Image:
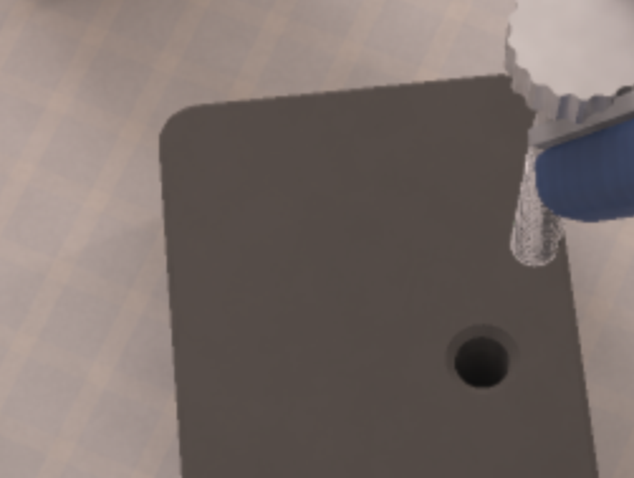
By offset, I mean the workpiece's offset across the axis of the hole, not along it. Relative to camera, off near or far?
Near
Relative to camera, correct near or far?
Far
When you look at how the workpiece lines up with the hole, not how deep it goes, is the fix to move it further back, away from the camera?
Yes
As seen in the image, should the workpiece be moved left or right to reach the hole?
Left
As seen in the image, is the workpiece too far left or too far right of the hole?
Too far right
